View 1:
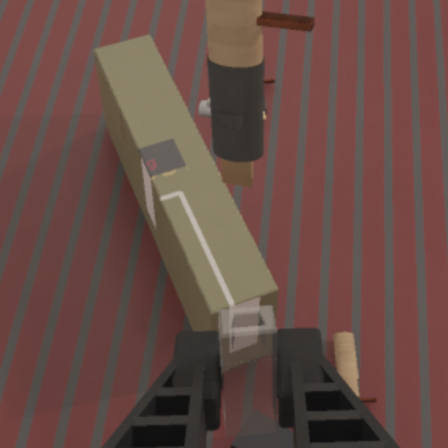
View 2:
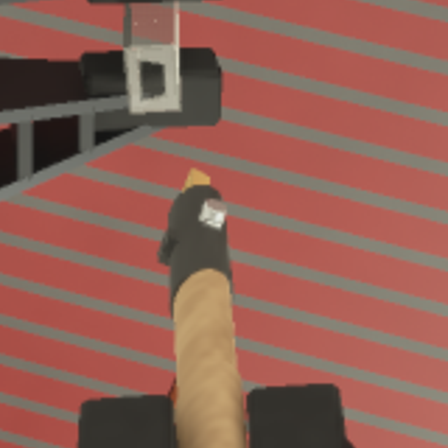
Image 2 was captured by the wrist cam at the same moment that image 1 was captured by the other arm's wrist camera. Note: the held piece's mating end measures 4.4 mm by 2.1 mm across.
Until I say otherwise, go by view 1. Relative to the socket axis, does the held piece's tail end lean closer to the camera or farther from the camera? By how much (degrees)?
1° farther

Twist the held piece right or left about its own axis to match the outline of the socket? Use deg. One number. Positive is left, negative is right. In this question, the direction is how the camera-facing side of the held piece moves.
-23

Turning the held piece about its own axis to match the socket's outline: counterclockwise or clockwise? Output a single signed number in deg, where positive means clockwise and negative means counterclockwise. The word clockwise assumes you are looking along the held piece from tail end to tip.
-23

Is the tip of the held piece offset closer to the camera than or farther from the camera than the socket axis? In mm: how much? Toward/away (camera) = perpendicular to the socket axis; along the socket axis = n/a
4.3 mm farther

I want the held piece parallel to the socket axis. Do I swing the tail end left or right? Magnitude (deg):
0°
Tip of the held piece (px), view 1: (239, 181)
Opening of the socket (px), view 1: (247, 319)
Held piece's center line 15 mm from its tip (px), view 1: (236, 87)
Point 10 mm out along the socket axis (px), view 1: (245, 270)
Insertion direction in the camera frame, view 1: [0.01, 0.80, 0.60]
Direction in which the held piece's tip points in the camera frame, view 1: [0.01, 0.81, 0.58]
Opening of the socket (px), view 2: (151, 80)
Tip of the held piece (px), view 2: (194, 187)
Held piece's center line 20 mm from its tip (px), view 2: (202, 305)
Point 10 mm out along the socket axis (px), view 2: (151, 126)
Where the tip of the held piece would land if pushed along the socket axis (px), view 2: (190, 76)
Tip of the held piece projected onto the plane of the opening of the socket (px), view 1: (242, 299)
